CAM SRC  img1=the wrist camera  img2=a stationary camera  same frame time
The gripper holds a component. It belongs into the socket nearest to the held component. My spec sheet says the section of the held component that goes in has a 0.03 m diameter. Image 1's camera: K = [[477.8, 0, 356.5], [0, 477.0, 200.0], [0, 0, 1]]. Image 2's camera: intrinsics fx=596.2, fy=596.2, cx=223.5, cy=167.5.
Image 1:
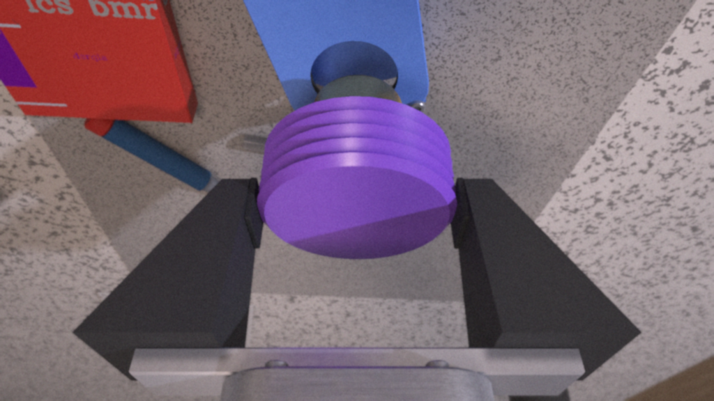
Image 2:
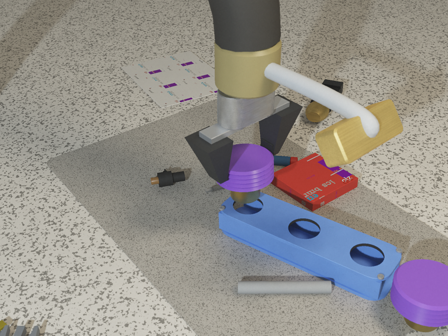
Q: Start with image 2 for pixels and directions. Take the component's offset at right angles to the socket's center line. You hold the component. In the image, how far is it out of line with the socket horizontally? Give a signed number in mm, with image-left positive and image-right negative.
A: +3 mm
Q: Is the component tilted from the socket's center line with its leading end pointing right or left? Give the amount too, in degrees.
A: right, 2°
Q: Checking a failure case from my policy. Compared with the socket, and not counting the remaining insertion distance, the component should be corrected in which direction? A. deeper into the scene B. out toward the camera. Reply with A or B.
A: B
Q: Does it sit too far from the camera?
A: Yes.
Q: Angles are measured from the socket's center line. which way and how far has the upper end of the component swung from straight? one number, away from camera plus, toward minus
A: +2°
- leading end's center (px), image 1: x=357, y=106
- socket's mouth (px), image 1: x=354, y=78
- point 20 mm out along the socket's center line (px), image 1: x=353, y=118
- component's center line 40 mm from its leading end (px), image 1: x=356, y=205
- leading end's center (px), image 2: x=245, y=195
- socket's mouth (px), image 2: x=248, y=205
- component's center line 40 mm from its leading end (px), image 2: x=244, y=161
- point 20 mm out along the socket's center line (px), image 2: x=248, y=189
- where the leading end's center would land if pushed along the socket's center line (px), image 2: x=245, y=204
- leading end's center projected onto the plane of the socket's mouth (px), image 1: x=358, y=83
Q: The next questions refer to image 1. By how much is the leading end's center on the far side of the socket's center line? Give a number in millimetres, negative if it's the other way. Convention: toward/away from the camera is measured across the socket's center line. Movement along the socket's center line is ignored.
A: 2
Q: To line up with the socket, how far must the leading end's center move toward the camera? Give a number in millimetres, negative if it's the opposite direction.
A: 2
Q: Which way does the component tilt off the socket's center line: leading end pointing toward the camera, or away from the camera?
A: toward
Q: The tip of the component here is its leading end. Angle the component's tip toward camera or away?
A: away
